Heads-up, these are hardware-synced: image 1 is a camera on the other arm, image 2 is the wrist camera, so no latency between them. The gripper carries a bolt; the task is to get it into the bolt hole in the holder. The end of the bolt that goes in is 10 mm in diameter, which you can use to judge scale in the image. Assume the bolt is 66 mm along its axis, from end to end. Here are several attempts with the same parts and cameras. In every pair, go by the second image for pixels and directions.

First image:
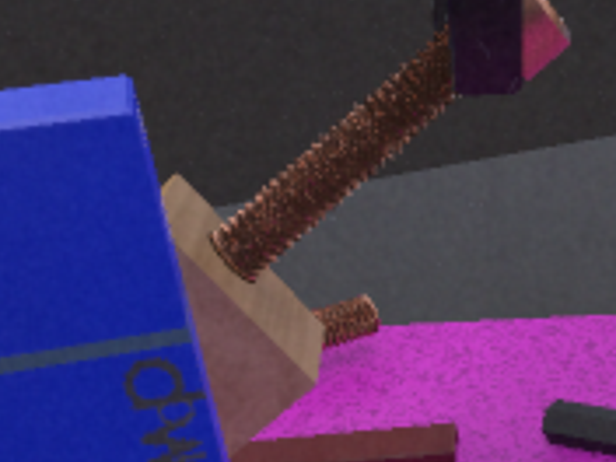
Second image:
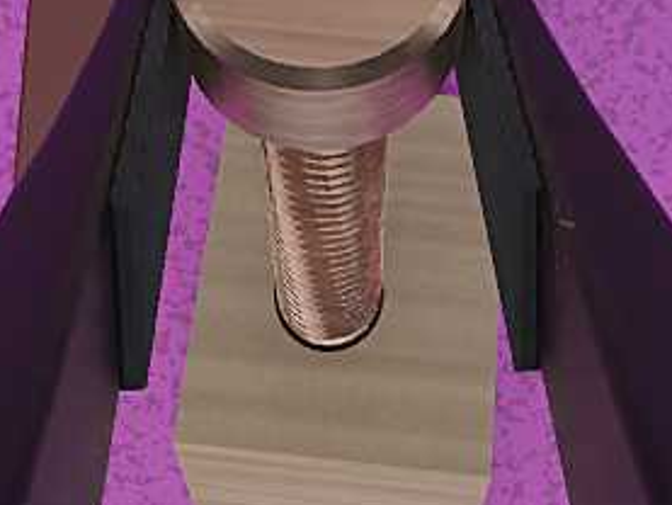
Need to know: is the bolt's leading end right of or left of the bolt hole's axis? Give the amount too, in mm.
0.0 mm
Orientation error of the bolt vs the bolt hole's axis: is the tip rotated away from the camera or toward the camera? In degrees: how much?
0 degrees
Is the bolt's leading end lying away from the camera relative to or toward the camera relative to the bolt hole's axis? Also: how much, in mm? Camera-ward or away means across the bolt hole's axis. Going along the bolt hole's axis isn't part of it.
0.0 mm

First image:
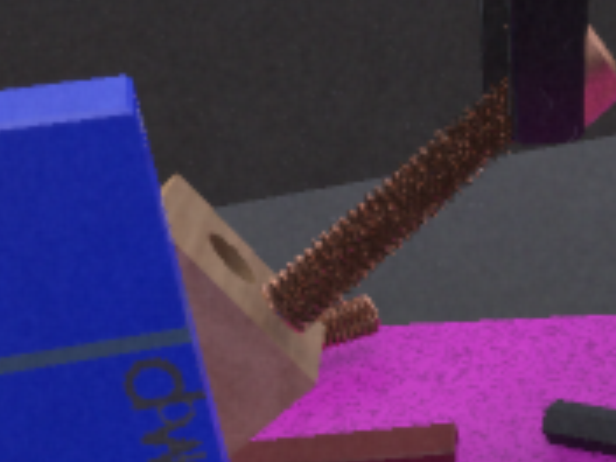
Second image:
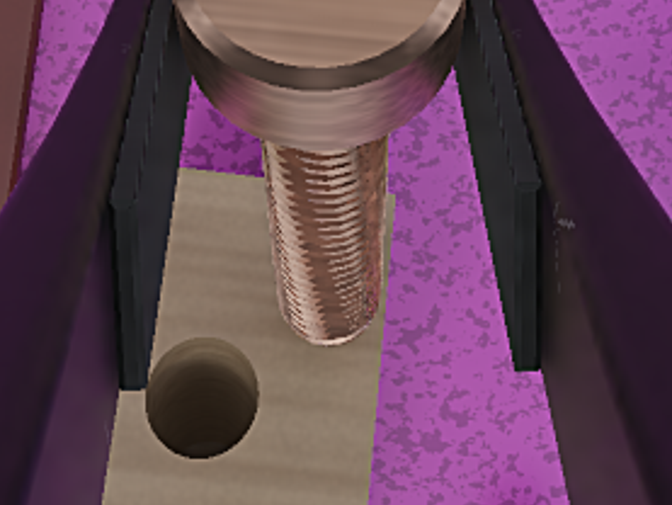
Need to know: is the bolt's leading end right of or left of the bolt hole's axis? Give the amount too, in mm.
Right, 11.2 mm
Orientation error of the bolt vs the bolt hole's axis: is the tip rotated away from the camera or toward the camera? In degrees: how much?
0 degrees
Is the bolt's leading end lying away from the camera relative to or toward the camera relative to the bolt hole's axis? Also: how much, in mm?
Away, 8.8 mm

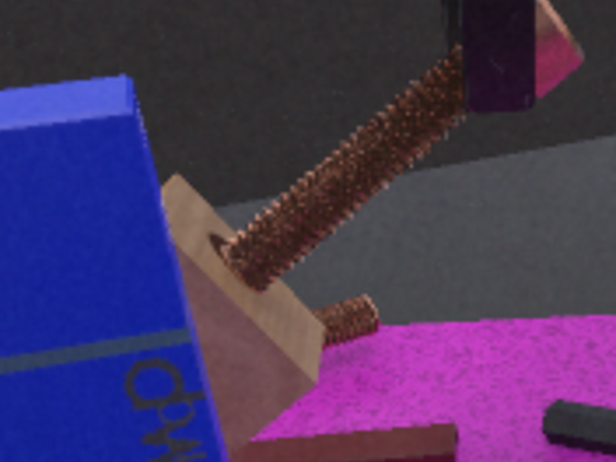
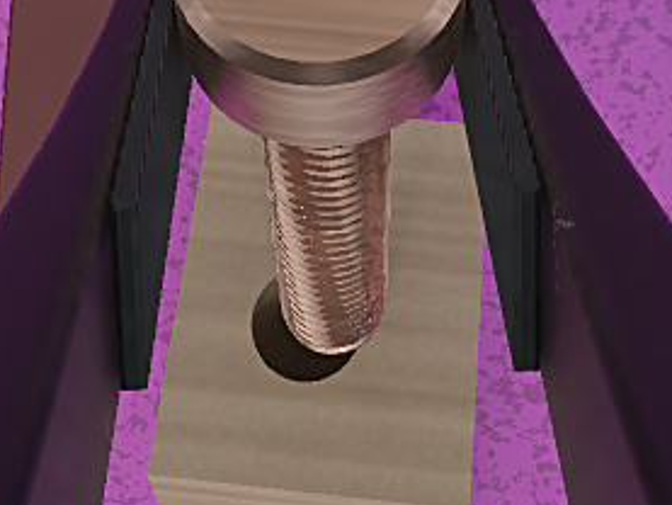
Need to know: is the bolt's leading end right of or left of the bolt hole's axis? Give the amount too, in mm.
Right, 2.6 mm
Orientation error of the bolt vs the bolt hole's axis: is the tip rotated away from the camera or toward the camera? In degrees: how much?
Toward, 1 degree
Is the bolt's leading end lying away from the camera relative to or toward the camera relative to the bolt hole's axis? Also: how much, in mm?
Away, 1.7 mm

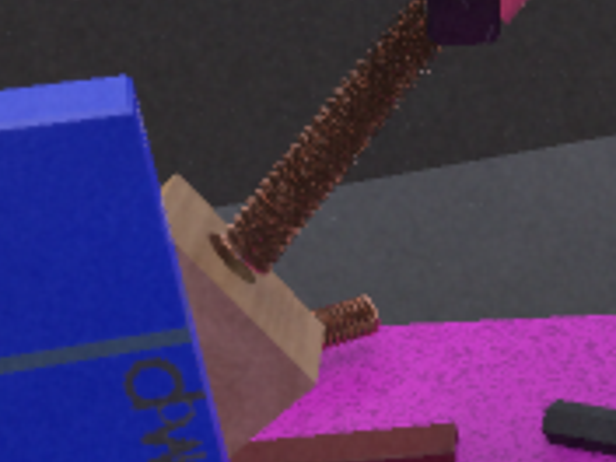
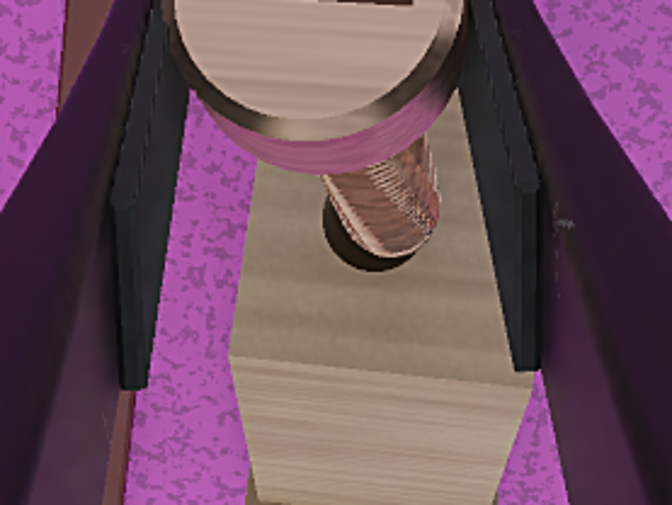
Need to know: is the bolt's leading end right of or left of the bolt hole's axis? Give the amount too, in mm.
Right, 1.5 mm
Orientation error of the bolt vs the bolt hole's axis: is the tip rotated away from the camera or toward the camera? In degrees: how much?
Away, 8 degrees
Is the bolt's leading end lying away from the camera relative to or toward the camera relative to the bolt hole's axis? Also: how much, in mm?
Away, 0.6 mm
